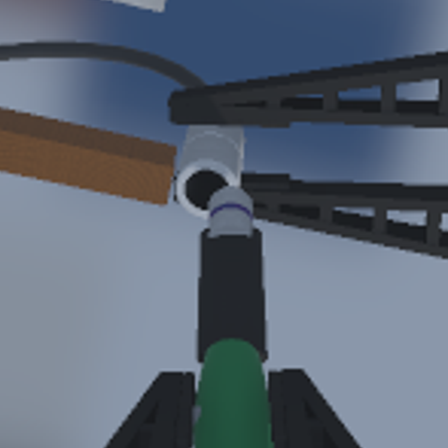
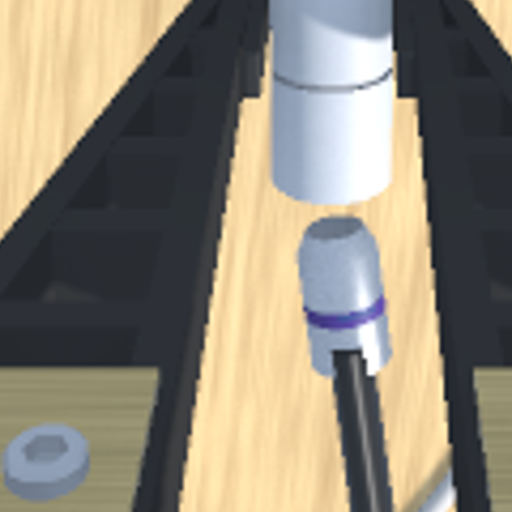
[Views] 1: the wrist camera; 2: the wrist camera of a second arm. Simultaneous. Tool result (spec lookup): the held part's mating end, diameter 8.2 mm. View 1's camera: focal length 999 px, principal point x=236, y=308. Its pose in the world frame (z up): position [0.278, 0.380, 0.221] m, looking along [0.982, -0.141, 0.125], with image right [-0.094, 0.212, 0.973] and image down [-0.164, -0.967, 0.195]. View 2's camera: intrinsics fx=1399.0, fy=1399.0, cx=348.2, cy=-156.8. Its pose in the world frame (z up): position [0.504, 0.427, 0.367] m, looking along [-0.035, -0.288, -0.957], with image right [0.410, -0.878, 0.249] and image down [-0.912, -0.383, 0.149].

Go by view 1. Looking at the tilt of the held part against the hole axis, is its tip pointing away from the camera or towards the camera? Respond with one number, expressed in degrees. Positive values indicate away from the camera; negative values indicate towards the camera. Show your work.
Tip at x=230, y=199
50 mm back along its center line: x=232, y=392
If it were straight, that would be at x=210, y=359
The difference has a component of 30.9 px away from the camera
At about 5.38 px/mm, that's 30.9 / 5.38 = 5.7 mm
Its rear end leans asin(5.7 / 50) = 7° that way, so its tip points towards the camera
Answer: -7
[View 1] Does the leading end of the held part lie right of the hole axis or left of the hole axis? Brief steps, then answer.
Tip at x=230, y=199, hole at x=206, y=190
Gap along the axis ≈ 2.9 mm
Pushed straight in, it lands at x=231, y=191
Its miss has a component of 24.6 px right
Scale that way ≈ 5.3 px/mm
Offset = 24.6 / 5.3 = 4.6 mm
Answer: right
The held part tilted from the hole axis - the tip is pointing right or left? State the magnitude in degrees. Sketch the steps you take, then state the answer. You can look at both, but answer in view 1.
Tip at x=230, y=199
50 mm back along its center line: x=232, y=392
If it were straight, that would be at x=210, y=359
The difference has a component of 27.2 px right
At about 6.81 px/mm, that's 27.2 / 6.81 = 4.0 mm
Its rear end leans asin(4.0 / 50) = 5° that way, so its tip points left
Answer: left, 5°
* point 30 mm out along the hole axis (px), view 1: x=192, y=274
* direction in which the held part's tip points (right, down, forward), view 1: [-0.01, -0.66, 0.75]
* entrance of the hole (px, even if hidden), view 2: x=331, y=179
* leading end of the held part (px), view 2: x=334, y=227
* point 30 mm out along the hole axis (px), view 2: x=332, y=442
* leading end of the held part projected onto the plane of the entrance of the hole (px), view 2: x=334, y=200
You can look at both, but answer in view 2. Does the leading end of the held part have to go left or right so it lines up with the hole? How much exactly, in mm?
left, 0.3 mm
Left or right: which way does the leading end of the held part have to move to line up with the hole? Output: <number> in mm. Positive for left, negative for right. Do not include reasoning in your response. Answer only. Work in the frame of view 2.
0.3
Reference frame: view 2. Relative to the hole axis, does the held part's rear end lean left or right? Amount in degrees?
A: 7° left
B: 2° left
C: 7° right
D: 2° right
C
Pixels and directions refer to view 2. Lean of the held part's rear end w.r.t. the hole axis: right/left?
right
